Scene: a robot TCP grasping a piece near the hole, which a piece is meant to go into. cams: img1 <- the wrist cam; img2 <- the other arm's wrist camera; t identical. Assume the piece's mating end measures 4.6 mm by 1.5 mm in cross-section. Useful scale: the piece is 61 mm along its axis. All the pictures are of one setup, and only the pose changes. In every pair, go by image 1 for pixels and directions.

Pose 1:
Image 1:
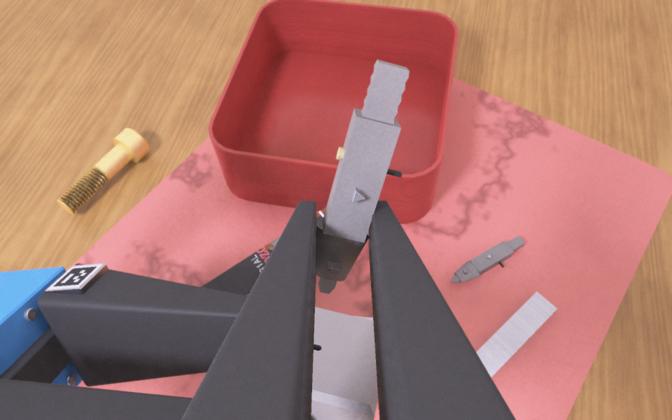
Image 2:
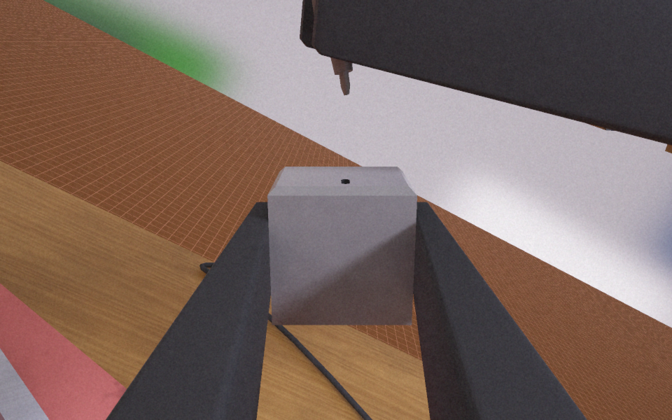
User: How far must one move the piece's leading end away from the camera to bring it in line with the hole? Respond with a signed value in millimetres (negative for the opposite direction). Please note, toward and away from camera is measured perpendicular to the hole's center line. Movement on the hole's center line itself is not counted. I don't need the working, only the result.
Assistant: 0
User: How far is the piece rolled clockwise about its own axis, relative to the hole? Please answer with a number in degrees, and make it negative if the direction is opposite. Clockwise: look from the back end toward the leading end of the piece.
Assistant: -13
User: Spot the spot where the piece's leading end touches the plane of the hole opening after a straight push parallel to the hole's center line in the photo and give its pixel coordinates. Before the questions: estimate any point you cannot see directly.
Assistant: (317, 348)

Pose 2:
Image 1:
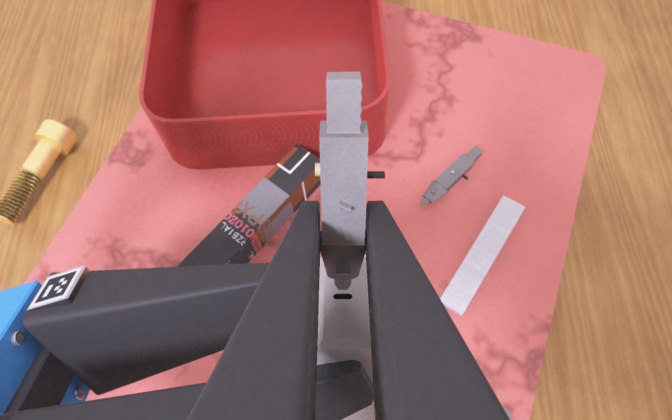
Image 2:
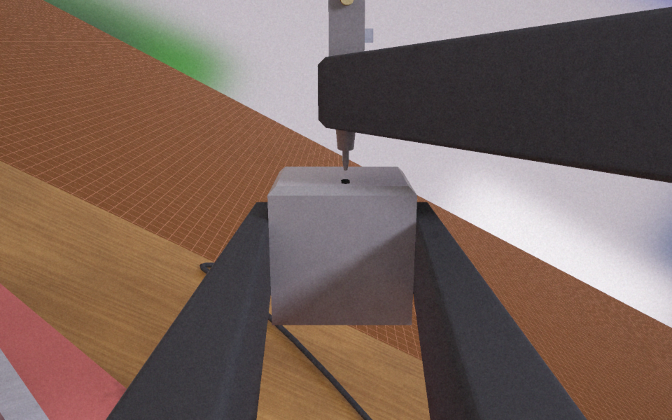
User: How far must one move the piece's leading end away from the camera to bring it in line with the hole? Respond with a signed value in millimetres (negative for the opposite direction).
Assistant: 0
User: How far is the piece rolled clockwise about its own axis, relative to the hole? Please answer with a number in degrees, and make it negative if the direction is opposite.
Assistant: 0
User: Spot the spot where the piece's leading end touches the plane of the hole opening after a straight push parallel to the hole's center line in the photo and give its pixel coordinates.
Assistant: (342, 296)

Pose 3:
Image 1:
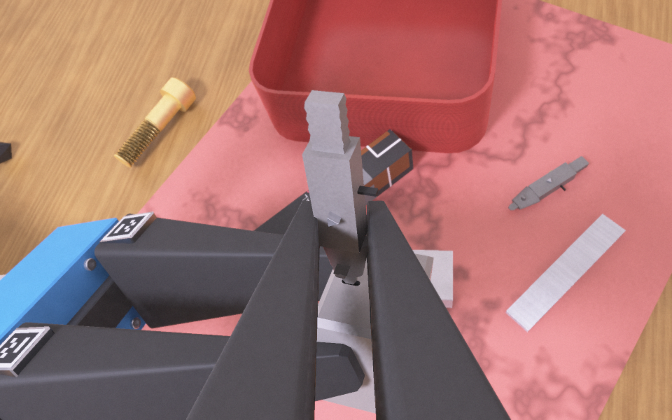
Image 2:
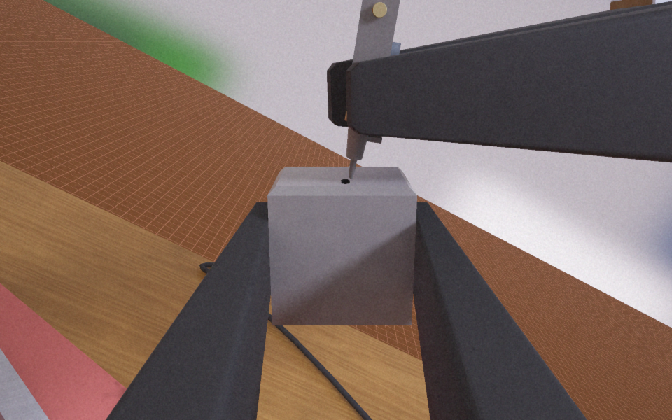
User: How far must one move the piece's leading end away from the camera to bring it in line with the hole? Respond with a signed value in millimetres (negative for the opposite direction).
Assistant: 1
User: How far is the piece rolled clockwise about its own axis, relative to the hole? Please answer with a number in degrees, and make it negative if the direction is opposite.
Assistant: 2
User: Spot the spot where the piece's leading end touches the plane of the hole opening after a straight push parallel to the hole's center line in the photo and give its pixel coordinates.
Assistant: (349, 285)

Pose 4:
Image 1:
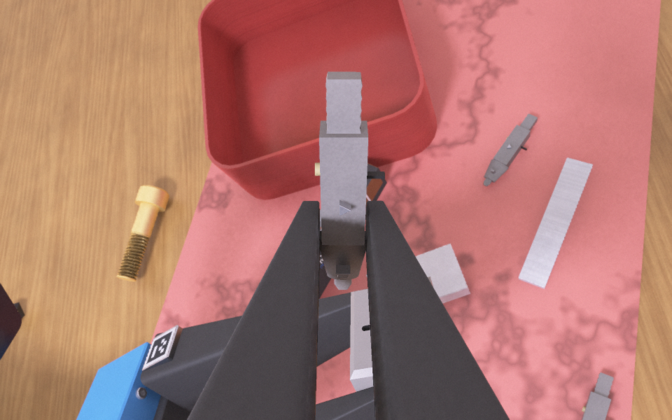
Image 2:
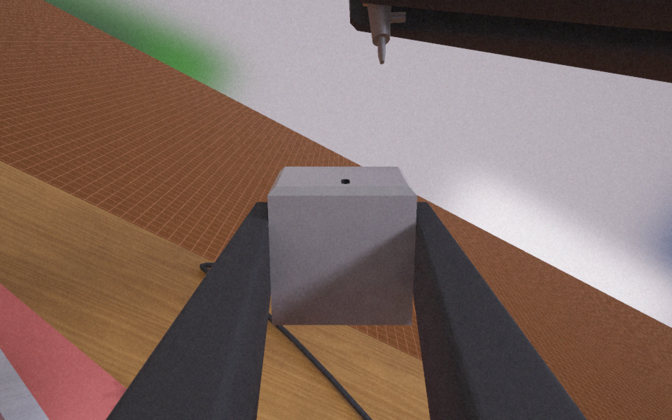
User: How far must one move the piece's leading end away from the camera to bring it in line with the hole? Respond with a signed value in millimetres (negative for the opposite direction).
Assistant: 8
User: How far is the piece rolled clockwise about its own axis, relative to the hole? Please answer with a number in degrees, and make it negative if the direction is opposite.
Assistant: -1
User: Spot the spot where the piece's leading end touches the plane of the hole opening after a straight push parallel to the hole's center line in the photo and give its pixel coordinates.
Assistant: (370, 349)

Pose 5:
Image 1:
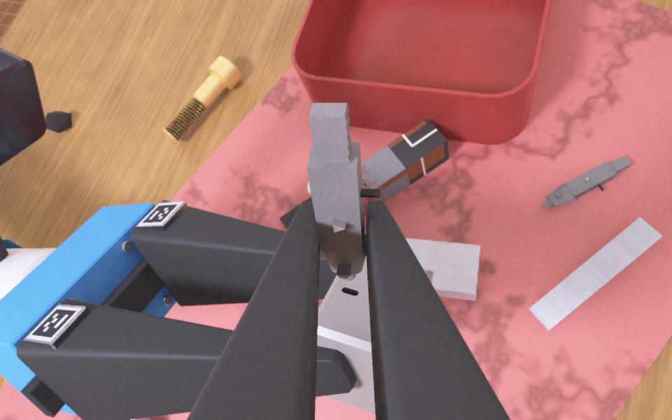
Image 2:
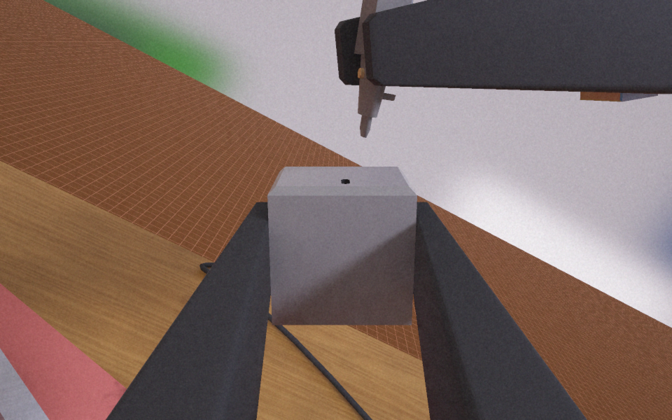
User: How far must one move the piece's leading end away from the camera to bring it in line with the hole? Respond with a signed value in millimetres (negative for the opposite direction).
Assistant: 4
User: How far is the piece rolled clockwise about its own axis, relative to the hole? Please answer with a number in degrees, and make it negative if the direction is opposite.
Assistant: -16
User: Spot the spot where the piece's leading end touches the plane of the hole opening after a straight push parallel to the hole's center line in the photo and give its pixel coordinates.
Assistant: (348, 303)

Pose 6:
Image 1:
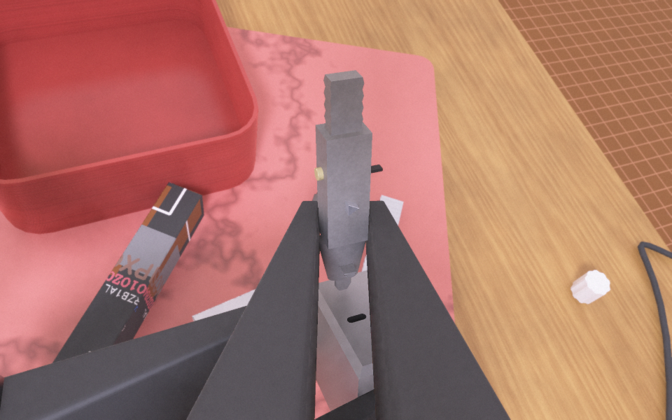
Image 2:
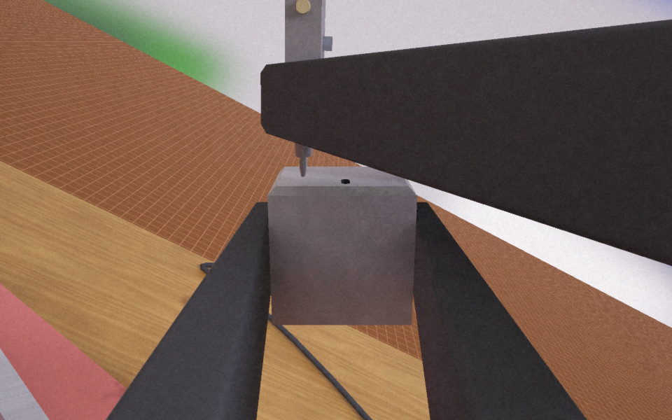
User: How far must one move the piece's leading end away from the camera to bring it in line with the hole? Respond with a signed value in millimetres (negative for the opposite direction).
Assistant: -9
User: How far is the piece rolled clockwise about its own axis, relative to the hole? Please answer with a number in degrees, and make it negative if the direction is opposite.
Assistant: 3
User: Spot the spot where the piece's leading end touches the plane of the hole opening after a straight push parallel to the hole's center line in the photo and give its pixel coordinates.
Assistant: (342, 292)
